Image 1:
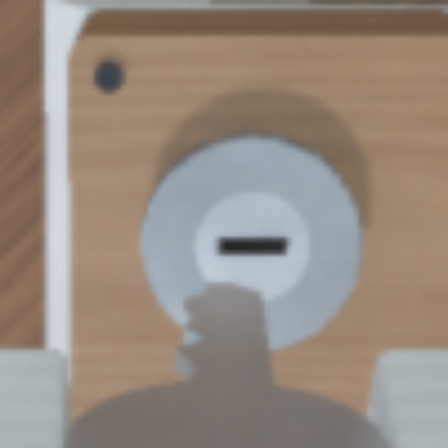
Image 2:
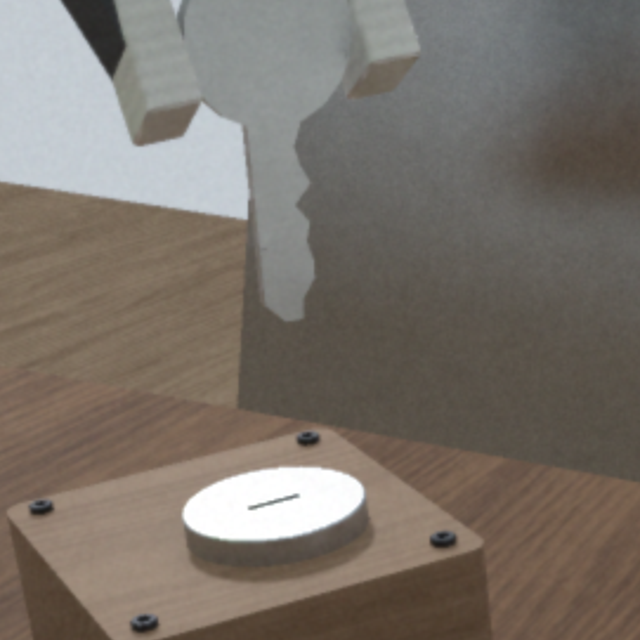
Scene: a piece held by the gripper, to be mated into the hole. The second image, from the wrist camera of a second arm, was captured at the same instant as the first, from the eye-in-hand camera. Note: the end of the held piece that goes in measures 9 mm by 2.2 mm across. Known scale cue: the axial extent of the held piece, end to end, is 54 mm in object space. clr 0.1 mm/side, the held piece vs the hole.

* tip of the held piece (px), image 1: [219, 292]
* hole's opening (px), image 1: [252, 247]
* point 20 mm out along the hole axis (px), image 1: [265, 296]
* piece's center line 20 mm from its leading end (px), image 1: [221, 361]
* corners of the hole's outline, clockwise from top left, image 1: [217, 238], [287, 238], [287, 256], [217, 255]
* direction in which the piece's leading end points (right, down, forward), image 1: [0.05, -0.14, 0.99]
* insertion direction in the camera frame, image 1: [0.01, -0.14, 0.99]
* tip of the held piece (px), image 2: [292, 318]
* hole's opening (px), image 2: [273, 502]
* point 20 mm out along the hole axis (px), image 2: [256, 381]
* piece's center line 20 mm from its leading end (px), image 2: [279, 184]
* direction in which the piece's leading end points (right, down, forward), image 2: [0.07, 0.88, 0.47]
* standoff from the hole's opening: 29 mm
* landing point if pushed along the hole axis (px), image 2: [316, 500]
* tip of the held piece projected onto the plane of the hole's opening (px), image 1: [207, 220]
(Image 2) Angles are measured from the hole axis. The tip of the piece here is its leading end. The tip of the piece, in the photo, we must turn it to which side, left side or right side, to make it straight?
right
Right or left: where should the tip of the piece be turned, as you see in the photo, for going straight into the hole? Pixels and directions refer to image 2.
right
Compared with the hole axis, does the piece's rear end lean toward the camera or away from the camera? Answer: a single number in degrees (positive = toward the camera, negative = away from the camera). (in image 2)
-1
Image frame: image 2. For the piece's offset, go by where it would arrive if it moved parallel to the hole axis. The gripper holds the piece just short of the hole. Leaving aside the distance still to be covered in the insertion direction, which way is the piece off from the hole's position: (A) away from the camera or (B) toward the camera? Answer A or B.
B
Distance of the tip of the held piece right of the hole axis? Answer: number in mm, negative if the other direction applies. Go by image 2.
+7
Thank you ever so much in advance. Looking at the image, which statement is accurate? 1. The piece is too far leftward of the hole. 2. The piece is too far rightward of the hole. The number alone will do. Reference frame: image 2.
2
